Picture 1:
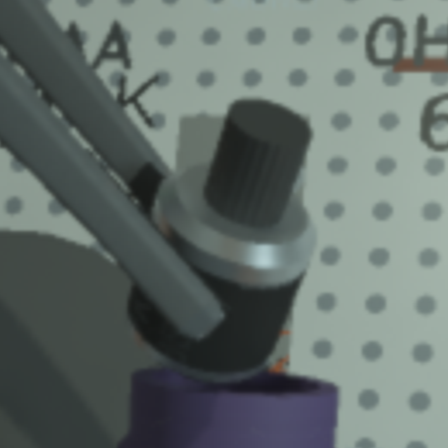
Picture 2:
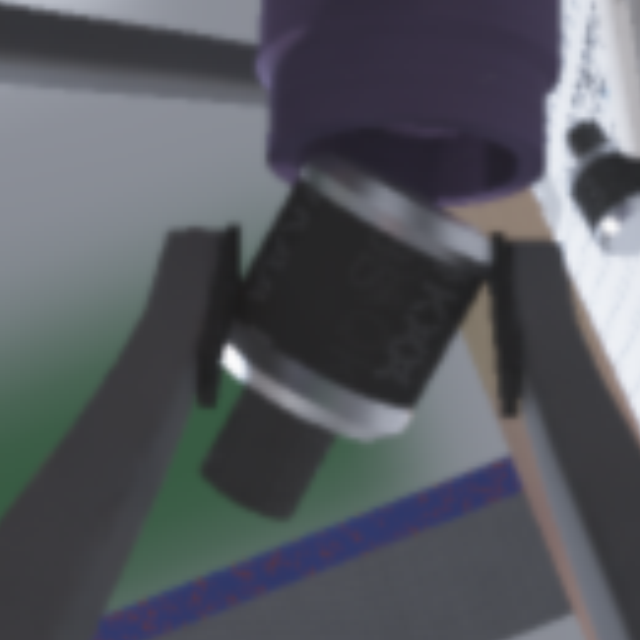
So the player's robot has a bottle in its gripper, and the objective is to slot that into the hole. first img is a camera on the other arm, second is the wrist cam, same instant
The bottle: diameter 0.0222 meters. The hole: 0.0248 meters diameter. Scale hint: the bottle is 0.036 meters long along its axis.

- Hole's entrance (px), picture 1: (235, 380)
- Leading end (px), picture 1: (196, 339)
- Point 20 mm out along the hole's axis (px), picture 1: (245, 240)
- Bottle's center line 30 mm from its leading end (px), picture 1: (256, 163)
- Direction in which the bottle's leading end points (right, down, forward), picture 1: [-0.28, 0.67, 0.68]
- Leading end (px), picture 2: (411, 195)
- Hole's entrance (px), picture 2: (406, 166)
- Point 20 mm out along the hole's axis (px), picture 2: (402, 347)
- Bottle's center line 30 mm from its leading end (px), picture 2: (272, 444)
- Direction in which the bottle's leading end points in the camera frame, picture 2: [0.49, -0.87, -0.09]
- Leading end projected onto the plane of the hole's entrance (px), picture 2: (412, 146)
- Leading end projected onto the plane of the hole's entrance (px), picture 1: (194, 375)

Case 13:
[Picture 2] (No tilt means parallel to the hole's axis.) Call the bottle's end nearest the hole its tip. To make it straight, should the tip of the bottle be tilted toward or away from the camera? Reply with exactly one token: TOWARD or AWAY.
AWAY

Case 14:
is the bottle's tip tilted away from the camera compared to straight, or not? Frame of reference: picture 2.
no

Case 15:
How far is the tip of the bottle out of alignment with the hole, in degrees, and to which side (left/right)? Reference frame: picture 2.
28 degrees, right

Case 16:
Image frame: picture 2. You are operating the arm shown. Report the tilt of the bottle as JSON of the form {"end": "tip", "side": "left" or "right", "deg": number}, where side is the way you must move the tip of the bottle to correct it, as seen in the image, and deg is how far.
{"end": "tip", "side": "left", "deg": 28}

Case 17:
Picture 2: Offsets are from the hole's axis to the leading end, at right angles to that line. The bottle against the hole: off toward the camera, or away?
toward the camera

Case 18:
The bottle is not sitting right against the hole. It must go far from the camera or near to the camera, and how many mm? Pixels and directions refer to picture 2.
Far from the camera, by 6.4 mm.
